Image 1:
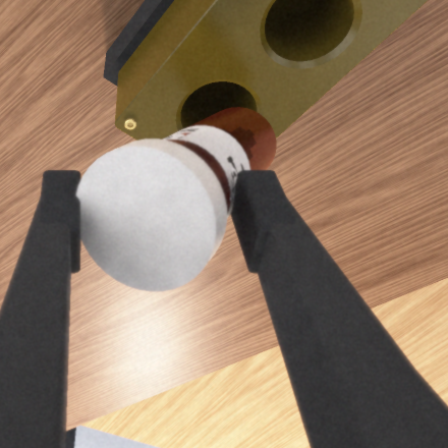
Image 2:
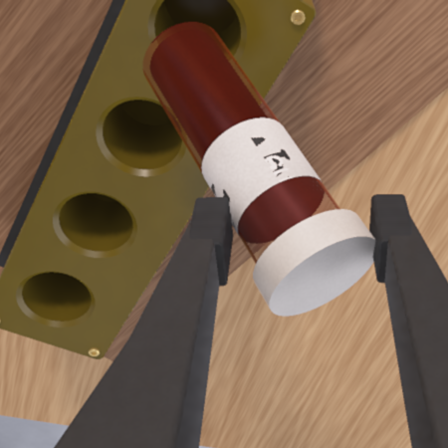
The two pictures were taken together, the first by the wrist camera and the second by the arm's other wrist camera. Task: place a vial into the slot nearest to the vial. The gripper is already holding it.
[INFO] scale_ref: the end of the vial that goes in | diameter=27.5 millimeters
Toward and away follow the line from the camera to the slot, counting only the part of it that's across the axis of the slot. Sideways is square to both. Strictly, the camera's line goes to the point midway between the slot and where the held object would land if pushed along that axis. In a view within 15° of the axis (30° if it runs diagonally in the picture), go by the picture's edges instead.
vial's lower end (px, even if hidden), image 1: (237, 143)
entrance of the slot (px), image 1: (218, 117)
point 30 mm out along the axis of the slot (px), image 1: (229, 161)
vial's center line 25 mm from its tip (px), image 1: (220, 157)
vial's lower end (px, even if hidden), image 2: (182, 56)
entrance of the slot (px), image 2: (197, 33)
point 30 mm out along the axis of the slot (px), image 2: (194, 65)
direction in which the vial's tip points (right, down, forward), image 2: [-0.49, -0.75, 0.44]
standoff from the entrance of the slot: 19.7 mm
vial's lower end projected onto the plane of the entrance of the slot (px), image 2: (185, 36)
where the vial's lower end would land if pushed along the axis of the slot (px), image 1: (230, 116)
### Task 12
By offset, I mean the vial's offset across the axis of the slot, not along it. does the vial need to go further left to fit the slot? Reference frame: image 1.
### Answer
yes
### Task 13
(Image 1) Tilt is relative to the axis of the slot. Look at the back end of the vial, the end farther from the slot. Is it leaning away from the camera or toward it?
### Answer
Toward it
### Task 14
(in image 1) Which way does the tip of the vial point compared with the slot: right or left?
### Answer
Right
